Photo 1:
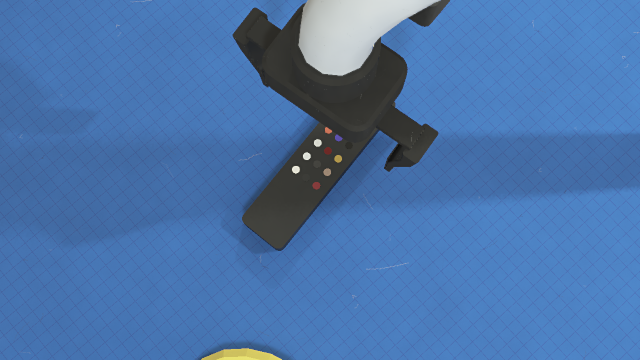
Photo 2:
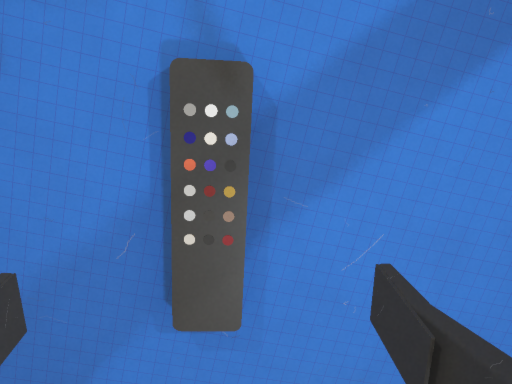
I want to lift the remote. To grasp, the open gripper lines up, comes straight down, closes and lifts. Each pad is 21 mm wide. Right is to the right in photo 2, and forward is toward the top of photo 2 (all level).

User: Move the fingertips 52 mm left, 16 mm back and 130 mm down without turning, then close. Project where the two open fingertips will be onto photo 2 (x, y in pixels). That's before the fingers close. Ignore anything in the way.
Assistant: (46, 211) and (222, 208)

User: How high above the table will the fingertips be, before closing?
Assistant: 7 mm

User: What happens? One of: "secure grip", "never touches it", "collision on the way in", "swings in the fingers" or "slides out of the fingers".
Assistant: collision on the way in

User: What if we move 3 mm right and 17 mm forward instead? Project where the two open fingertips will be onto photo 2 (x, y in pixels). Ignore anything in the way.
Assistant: (22, 252) and (385, 244)

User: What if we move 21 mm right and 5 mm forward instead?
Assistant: (91, 284) and (438, 275)

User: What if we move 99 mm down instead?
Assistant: (113, 201) and (312, 198)

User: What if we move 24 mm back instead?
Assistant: (35, 367) and (366, 354)

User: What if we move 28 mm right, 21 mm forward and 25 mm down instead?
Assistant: (129, 210) and (427, 205)

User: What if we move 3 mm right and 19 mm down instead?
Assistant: (57, 272) and (362, 265)
